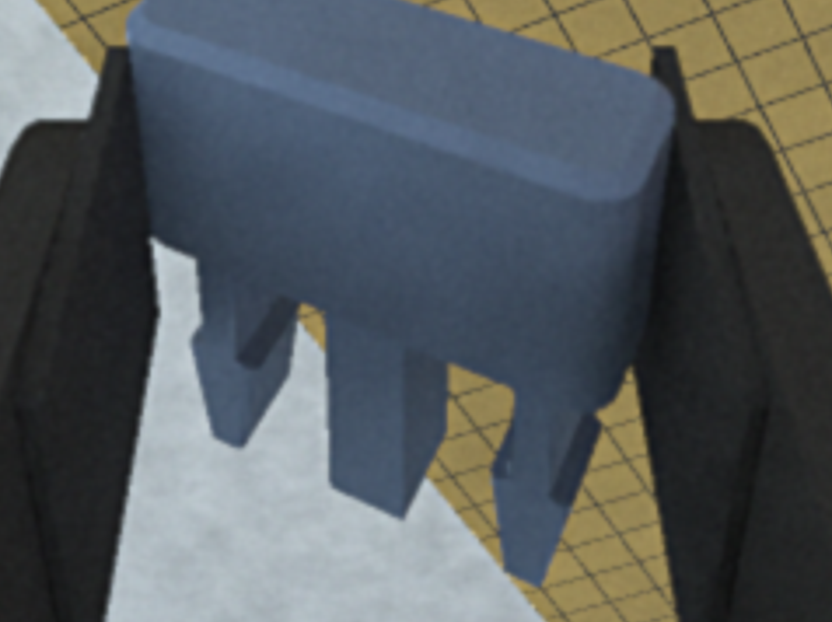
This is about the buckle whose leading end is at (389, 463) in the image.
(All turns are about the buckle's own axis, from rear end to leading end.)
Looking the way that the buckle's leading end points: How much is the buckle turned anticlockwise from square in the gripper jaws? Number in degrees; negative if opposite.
-26
